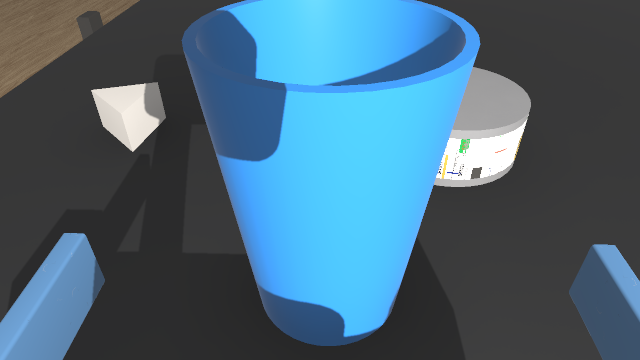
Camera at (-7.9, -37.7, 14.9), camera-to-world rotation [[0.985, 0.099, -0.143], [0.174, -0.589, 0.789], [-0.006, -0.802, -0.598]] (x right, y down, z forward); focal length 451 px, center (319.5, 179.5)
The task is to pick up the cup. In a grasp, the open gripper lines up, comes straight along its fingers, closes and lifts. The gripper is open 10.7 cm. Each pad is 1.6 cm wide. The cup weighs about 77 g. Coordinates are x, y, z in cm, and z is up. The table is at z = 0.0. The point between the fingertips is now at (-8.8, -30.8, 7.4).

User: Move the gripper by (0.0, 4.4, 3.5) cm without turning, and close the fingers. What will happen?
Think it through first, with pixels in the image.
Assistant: Open fingertips: (152, 36) and (573, 39)
Their height above the table: 10.9 cm
Way in: clear.
The fingers overlap it by 2.9 cm from their tips.
Width at the pads: 7.3 cm
Once gripped, the pads press on it about 20° from head-on.
Weight: about 77 g
Center of mass: (328, 189)
The pads can hold that.
Answer: It's held firmly, and lifts cleanly.

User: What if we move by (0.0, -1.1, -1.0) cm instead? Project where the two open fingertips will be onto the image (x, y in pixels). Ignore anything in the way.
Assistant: (83, 322) and (576, 336)

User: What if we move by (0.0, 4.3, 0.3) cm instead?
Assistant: (175, 143) and (540, 149)

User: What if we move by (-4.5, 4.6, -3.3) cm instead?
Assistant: (83, 213) and (376, 219)
